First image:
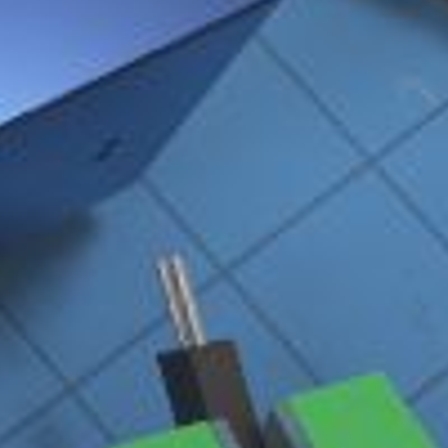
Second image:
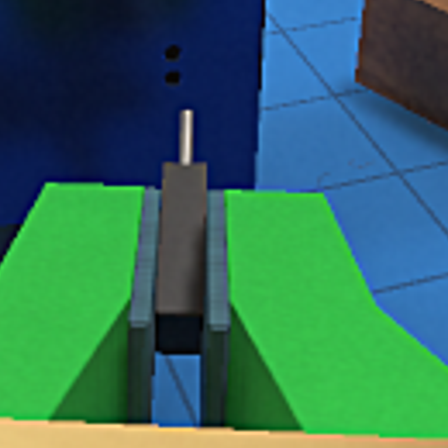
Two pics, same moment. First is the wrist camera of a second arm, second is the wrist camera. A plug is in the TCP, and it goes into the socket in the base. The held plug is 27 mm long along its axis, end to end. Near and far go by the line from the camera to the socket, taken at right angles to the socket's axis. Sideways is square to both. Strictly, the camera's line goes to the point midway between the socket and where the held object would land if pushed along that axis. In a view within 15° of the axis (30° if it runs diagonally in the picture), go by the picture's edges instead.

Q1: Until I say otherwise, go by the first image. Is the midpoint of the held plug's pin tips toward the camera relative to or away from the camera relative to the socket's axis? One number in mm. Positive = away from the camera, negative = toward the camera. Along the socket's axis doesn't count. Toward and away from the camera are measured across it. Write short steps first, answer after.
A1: The first image: leading end at (168, 258), socket at (106, 150)
The second image: leading end at (186, 124), socket at (173, 66)
Let g be the gap along the axis, d the offset away from the first image's camera, and s the offset to the right in the first image
s ≈ -0.5 mm
In the first image it looks 11.6 mm out along the axis: 0.98 g + 0.19 d = 11.6
In the second image it looks 6.6 mm out along the axis: 0.54 g + 0.83 d - 0.14 s = 6.6
Solving: g = 11.8 mm, d = 0.2 mm
Final answer: +0.2
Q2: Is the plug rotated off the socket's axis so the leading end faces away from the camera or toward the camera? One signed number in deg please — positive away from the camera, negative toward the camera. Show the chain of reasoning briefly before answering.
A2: If it were straight, the plug would be seen about 82° from end-on
It's seen about 91° from end-on
Its tail end leans 91 - 82 = 9° away from the camera, so its leading end points toward the camera
Final answer: -9
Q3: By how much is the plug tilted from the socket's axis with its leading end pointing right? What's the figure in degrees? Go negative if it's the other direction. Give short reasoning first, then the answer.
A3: Leading end at (168, 258)
10 mm back along its center line: (198, 361)
If it were straight, that would be at (226, 350)
The difference has a component of 30.0 px left
At about 10.9 px/mm, that's 30.0 / 10.9 = 2.8 mm
Its tail end leans asin(2.8 / 10) = 16° that way, so its leading end points right
Final answer: +16
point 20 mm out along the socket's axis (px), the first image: (220, 330)
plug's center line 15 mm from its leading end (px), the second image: (182, 234)
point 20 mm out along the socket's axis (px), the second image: (203, 165)
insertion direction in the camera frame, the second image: [-0.13, -0.60, 0.79]
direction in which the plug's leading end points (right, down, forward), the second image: [0.06, -0.78, 0.62]
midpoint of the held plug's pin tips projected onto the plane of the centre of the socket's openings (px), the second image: (170, 69)
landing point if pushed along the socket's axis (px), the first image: (102, 153)
